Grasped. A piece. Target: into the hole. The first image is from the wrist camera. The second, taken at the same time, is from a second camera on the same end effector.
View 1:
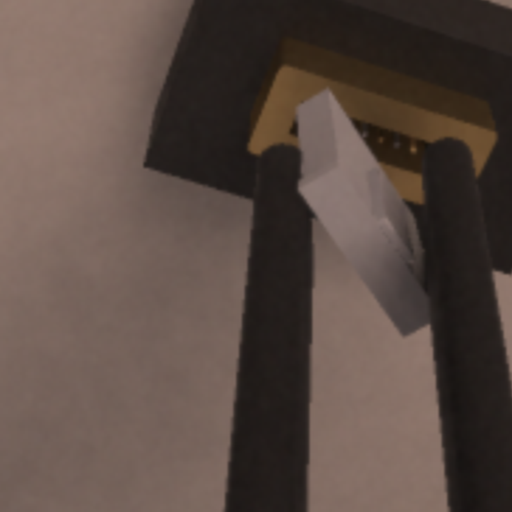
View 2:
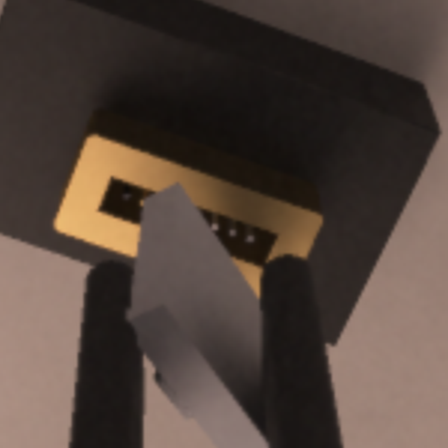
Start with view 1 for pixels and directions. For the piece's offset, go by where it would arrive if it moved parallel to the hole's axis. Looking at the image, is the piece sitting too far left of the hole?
Yes
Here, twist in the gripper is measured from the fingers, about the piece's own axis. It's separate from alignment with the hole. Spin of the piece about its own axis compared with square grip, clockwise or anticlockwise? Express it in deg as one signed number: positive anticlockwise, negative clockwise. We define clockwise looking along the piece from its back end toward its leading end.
29
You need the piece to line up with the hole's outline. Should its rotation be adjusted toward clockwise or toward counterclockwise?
It should be adjusted toward counterclockwise.
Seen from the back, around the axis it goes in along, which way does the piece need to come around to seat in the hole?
Counterclockwise
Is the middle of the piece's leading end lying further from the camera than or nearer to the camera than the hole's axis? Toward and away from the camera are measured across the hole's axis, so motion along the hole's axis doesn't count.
nearer
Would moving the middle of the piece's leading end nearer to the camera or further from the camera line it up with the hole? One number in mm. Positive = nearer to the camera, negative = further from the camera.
-1
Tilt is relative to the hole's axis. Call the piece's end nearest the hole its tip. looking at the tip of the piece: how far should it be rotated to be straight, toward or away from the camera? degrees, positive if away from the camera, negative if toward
-6°
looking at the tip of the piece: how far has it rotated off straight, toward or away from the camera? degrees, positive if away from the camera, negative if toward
+6°
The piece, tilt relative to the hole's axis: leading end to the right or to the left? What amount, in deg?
left, 2 deg
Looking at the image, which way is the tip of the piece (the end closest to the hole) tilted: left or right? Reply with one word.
left
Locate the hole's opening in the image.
(373, 142)
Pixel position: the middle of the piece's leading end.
(356, 162)
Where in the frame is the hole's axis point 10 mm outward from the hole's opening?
(376, 179)
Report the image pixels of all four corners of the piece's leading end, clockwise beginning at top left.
(296, 105), (328, 87), (413, 215), (382, 232)
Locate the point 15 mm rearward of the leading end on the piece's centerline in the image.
(364, 211)
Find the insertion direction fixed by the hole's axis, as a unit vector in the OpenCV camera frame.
[-0.05, -0.43, 0.90]
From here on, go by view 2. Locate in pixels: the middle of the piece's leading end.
(208, 255)
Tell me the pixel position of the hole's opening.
(188, 223)
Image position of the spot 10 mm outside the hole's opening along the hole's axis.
(187, 259)
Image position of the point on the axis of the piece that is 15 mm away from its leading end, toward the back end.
(203, 327)
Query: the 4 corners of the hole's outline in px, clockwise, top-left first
(111, 176), (279, 234), (263, 268), (97, 211)
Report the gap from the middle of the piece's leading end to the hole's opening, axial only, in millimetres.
7 mm
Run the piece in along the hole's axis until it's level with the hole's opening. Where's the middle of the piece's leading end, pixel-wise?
(208, 230)
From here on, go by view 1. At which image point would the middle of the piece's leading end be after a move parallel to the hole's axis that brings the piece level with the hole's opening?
(354, 136)
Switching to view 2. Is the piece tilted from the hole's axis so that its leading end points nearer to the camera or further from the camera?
nearer
